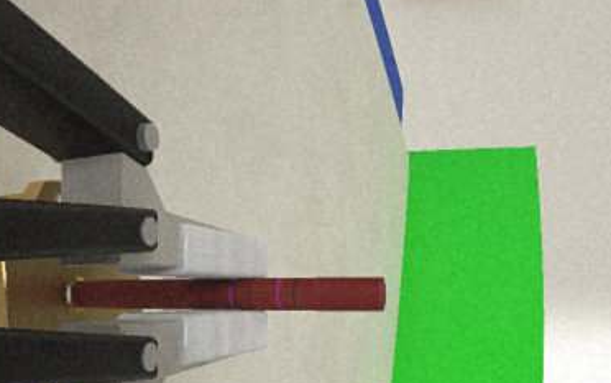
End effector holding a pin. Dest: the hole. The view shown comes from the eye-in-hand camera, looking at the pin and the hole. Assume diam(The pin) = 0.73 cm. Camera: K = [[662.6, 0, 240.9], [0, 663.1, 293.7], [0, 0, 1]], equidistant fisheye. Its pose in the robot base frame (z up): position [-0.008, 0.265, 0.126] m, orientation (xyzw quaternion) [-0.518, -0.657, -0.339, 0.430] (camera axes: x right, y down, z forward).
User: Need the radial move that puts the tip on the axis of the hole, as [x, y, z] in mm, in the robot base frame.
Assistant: [-0.3, 1.1, 0.0]

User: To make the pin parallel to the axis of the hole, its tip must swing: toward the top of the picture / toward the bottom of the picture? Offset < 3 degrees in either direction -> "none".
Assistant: none

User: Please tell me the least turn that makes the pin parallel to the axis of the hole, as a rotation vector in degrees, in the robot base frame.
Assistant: [0, 0, 0]

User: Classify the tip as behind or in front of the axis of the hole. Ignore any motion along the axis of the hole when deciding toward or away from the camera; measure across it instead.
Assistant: In front

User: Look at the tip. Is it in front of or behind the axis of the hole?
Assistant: In front

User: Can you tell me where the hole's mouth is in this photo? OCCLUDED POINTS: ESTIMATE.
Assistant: [77, 294]

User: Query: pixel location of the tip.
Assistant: [79, 294]

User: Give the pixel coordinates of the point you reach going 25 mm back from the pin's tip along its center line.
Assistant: [161, 294]

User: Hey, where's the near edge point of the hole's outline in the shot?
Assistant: [68, 294]

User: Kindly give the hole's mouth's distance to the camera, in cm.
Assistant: 17.4 cm

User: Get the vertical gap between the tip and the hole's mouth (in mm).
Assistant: 1.4

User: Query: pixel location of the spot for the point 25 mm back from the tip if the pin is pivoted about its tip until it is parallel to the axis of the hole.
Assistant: [161, 294]

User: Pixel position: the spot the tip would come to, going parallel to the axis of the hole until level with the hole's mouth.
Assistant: [74, 294]
